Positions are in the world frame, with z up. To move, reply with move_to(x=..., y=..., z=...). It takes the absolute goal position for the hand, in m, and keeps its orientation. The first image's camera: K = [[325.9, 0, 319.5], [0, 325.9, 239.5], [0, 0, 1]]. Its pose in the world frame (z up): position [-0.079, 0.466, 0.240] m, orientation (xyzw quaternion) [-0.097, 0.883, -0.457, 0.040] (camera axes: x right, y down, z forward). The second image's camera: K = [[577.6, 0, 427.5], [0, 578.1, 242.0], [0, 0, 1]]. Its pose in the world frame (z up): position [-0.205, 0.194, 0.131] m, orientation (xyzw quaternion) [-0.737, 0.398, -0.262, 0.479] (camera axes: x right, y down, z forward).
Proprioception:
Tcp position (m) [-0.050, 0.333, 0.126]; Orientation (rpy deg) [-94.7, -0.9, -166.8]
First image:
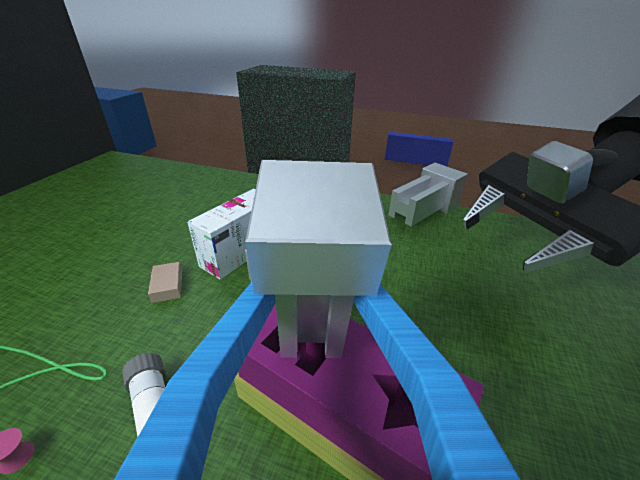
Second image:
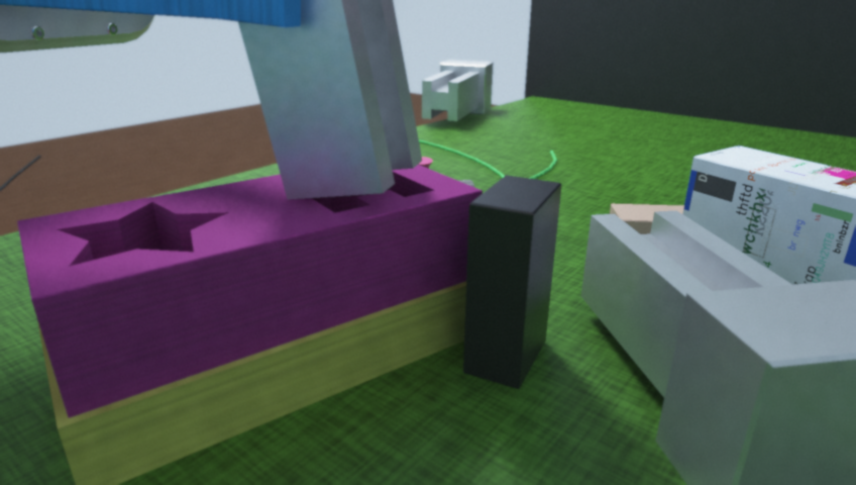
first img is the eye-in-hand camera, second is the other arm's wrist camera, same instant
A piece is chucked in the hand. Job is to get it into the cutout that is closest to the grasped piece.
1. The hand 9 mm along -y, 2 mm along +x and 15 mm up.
move_to(x=-0.048, y=0.324, z=0.141)
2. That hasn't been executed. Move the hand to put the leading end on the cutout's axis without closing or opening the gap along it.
move_to(x=-0.046, y=0.336, z=0.126)
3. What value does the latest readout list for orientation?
[-94.7, -0.9, -166.8]
